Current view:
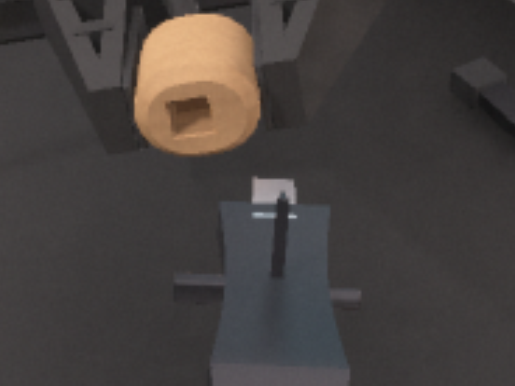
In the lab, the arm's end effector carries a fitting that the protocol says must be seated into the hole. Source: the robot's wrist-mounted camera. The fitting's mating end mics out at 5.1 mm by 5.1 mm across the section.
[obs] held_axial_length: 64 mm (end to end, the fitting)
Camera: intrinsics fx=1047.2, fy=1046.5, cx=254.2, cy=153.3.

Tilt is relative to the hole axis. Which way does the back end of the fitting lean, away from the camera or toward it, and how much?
Toward the camera, 6 degrees.
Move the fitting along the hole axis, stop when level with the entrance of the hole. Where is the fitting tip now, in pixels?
[268, 130]
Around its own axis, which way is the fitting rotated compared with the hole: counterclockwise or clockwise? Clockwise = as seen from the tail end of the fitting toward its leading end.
clockwise
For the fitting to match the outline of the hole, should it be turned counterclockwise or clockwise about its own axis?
counterclockwise
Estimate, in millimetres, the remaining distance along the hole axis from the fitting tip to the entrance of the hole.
15.0 mm
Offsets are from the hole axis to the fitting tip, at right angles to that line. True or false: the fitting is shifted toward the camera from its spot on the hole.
False
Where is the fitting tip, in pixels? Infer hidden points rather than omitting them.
[272, 195]
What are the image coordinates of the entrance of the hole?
[191, 117]
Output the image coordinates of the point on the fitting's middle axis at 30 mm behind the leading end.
[276, 345]
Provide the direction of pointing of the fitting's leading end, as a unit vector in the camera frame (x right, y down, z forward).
[0.00, -0.48, 0.87]
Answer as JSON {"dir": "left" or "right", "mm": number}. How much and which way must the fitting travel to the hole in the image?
{"dir": "left", "mm": 10.8}
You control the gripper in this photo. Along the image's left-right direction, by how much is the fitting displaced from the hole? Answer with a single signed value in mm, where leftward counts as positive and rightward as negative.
-10.8 mm
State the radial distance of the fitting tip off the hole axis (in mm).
11.0 mm
